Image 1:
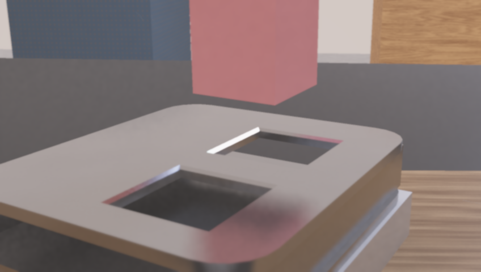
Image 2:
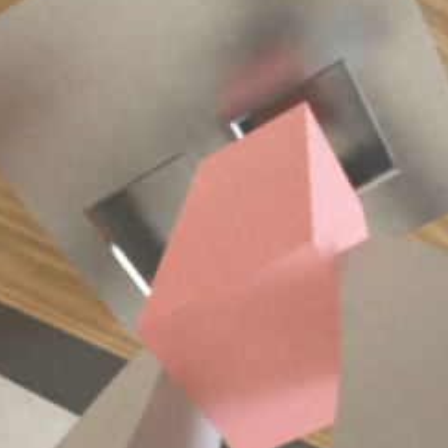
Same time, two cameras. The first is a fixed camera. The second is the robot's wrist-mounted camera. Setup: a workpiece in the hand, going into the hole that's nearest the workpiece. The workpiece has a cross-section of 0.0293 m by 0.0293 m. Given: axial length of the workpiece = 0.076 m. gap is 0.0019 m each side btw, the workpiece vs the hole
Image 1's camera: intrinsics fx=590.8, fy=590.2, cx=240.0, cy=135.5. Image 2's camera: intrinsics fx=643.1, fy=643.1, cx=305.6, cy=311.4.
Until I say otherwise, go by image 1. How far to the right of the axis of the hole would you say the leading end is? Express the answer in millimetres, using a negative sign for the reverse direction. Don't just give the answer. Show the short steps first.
Leading end at (256, 88), hole at (277, 146)
Gap along the axis ≈ 21.9 mm
Pushed straight in, it lands at (256, 152)
Its miss has a component of 20.8 px to the left
Scale that way ≈ 2.95 px/mm
Offset = 20.8 / 2.95 = 7.1 mm
=> -7.1

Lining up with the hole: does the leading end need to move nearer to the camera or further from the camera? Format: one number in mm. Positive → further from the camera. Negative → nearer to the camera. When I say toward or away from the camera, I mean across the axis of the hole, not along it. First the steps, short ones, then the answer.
Image 1: leading end at (256, 88), hole at (277, 146)
Image 2: leading end at (282, 183), hole at (317, 148)
Let g be the gap along the axis, d the offset away from image 1's camera, and s the offset to the right in image 1
s ≈ -7.1 mm
In image 1 it looks 18.5 mm out along the axis: 0.95 g + 0.3 d + 0.01 s = 18.5
In image 2 it looks 6.6 mm out along the axis: 0.27 g - 0.7 d + 0.66 s = 6.6
Solving: g = 22.0 mm, d = -7.7 mm
=> 7.7

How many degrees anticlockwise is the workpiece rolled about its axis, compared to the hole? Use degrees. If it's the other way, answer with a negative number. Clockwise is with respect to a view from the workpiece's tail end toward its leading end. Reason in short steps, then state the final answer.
Across its leading end, its midline runs from (218, 83) to (297, 94)
Matched to the hole, that would run from (218, 83) to (297, 94)
So it's rolled about 0°
=> 0
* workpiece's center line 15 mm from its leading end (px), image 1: (256, 42)
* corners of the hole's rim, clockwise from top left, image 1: (210, 151), (259, 128), (340, 140), (299, 168)
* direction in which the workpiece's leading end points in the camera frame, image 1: [0.01, 0.95, 0.32]
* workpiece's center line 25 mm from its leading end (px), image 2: (280, 224)
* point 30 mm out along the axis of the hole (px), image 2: (324, 183)
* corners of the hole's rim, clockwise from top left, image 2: (235, 125), (343, 62), (396, 170), (295, 224)
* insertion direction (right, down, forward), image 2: [-0.04, -0.50, 0.87]
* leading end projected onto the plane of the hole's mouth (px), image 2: (281, 158)

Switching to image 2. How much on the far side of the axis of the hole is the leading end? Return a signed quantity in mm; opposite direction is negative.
1.7

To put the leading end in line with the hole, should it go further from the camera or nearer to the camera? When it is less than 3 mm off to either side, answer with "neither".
neither

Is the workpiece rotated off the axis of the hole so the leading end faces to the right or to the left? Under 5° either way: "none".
none
